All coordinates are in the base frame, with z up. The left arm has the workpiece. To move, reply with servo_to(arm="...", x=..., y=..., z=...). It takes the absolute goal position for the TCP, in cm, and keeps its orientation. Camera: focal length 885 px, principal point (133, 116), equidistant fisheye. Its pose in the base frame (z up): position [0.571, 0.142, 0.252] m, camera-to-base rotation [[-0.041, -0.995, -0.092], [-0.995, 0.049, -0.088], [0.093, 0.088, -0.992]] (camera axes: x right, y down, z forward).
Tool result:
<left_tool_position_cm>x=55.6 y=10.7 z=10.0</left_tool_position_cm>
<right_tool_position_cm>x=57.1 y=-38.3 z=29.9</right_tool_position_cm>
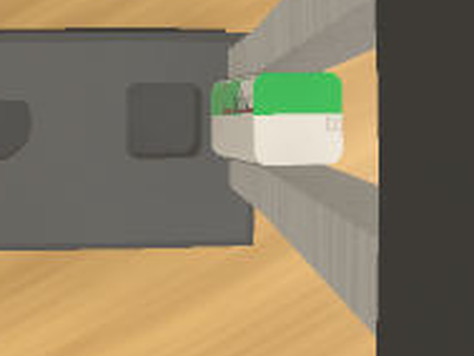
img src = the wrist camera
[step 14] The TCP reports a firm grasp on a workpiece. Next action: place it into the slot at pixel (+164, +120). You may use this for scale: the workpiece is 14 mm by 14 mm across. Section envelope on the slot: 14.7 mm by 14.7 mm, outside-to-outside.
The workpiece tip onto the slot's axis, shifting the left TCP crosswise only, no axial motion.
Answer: servo_to(arm="left", x=55.6, y=12.2, z=10.0)
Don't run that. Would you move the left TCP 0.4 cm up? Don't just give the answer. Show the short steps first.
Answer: Now at x=55.6 y=10.7 z=10.0
Move by x=0.0 y=0.0 z=0.4
x: 55.6 + 0.0 = 55.6
y: 10.7 + 0.0 = 10.7
z: 10.0 + 0.4 = 10.4
Answer: servo_to(arm="left", x=55.6, y=10.7, z=10.4)
